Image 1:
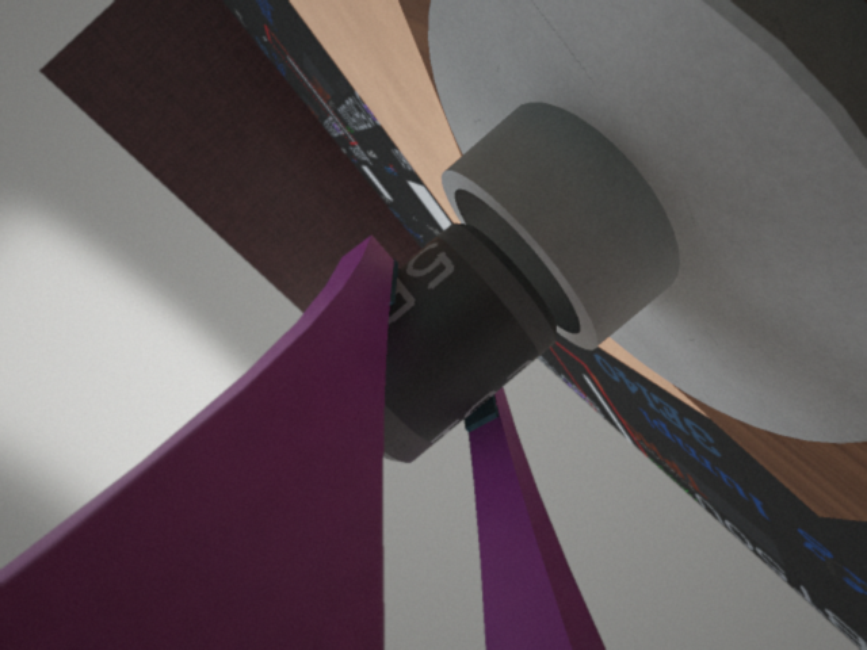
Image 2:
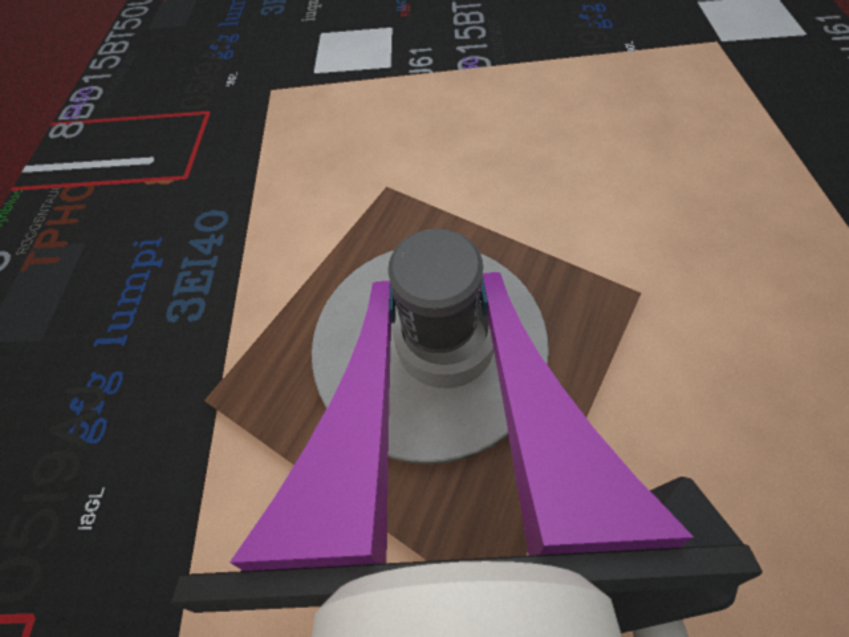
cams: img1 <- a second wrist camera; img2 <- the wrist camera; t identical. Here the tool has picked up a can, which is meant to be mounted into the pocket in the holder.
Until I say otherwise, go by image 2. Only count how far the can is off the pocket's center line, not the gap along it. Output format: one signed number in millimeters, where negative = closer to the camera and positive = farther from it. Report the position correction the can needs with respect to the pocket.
-0.9

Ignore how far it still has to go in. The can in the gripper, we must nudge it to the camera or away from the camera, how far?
To the camera, 0.9 mm.

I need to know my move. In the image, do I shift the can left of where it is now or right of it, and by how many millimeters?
Right of it, 2.3 mm
